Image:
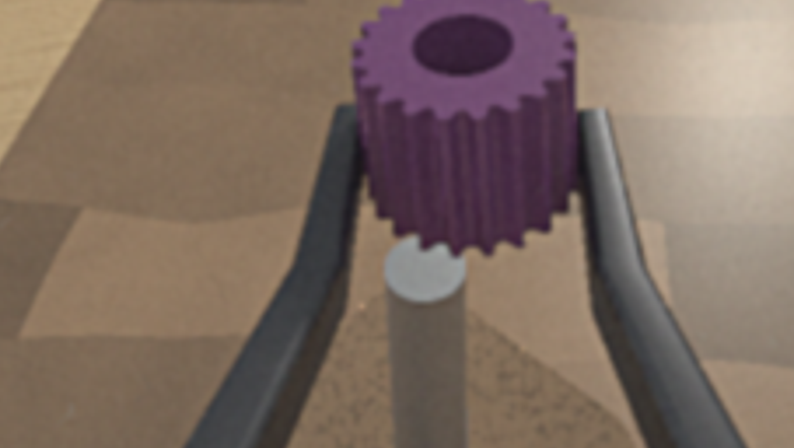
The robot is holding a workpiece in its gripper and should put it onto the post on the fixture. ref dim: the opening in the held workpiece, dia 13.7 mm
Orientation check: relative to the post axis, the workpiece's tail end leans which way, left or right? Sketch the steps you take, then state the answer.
Lower end at [472, 176]
20 mm back along its center line: [464, 60]
If it were straight, that would be at [471, 61]
The difference has a component of 7.5 px left
At about 7.55 px/mm, that's 7.5 / 7.55 = 1.0 mm
Its tail end leans asin(1.0 / 20) = 3° that way, so its lower end points right
=> Left
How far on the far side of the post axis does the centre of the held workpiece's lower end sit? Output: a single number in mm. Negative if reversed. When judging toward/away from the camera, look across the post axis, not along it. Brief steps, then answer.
Lower end at [472, 176], post at [424, 267]
Gap along the axis ≈ 26.4 mm
Pushed straight on, it lands at [473, 309]
Its miss has a component of 43.7 px toward the camera
Scale that way ≈ 5.25 px/mm
Offset = 43.7 / 5.25 = 8.3 mm
=> -8.3
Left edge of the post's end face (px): [383, 268]
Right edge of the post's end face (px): [465, 266]
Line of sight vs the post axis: 42°
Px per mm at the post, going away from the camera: 5.0
